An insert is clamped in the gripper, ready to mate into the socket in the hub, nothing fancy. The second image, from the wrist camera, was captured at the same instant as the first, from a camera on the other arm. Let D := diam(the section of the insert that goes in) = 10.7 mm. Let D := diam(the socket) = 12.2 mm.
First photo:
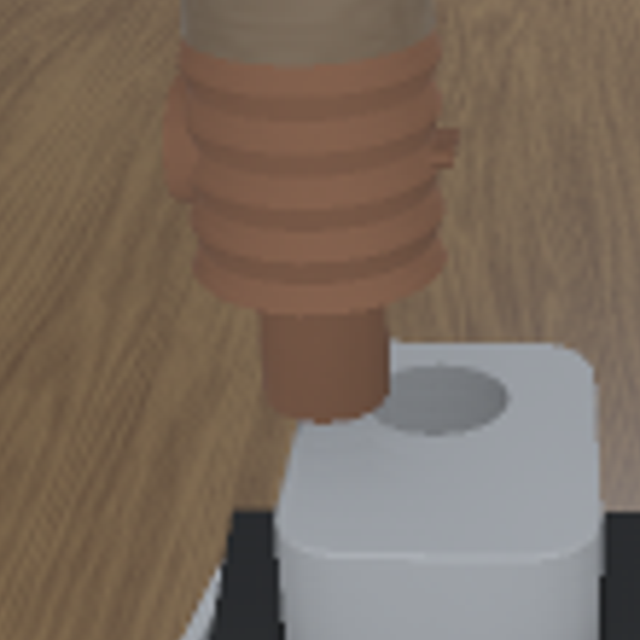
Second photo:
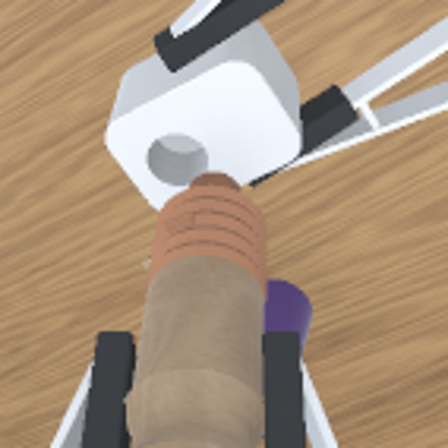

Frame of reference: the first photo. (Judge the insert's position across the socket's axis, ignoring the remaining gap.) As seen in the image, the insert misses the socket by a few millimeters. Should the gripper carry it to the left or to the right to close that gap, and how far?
To the right, 9 mm

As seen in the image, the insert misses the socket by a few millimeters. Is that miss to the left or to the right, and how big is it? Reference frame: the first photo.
To the left, 9 mm

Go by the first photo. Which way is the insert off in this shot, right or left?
It's off to the left.

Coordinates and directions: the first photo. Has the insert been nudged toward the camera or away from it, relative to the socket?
Toward it

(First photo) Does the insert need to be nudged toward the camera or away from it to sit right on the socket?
Away from it

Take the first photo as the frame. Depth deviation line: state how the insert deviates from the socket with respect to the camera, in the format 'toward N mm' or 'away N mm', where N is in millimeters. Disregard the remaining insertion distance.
toward 2 mm
